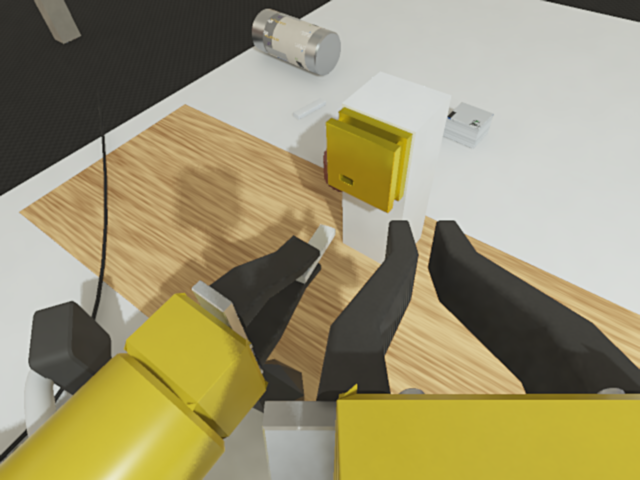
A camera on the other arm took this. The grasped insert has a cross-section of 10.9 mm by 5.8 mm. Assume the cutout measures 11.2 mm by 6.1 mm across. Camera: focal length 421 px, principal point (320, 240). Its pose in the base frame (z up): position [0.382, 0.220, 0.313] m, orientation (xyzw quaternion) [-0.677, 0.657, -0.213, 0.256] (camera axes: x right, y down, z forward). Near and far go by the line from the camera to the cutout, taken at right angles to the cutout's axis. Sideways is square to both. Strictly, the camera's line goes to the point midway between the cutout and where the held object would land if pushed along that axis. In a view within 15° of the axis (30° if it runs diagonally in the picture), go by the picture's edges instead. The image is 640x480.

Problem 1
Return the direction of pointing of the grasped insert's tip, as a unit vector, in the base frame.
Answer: [0.92, -0.37, -0.11]
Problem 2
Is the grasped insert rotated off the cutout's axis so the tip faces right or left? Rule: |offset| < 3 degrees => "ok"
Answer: Left
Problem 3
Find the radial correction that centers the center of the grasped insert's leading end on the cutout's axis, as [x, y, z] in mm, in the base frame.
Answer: [7.0, 10.0, 7.9]
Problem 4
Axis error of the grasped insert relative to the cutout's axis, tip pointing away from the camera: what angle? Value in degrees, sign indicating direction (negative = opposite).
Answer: 12
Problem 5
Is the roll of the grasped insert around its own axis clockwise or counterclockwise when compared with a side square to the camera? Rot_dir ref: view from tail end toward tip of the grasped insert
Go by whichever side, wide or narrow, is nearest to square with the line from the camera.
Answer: Counterclockwise
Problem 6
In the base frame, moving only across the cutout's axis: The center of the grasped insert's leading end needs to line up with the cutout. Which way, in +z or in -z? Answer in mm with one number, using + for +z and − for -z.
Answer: 7.9
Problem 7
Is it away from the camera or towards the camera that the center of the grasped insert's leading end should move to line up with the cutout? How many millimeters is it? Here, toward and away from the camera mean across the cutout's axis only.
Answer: Towards, 0.8 mm
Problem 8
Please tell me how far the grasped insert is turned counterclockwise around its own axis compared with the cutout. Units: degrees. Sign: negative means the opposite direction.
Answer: -1
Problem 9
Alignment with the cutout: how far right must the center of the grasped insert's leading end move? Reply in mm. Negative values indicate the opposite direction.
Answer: -14.5
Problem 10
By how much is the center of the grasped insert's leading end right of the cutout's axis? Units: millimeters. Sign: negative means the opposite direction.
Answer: 14.5
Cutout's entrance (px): (346, 179)
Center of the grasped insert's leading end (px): (327, 229)
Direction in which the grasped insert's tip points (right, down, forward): [0.42, -0.65, 0.64]
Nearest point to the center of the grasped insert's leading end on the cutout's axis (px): (312, 213)
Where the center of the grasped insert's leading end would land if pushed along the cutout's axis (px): (360, 195)
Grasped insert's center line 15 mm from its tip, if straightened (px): (313, 244)
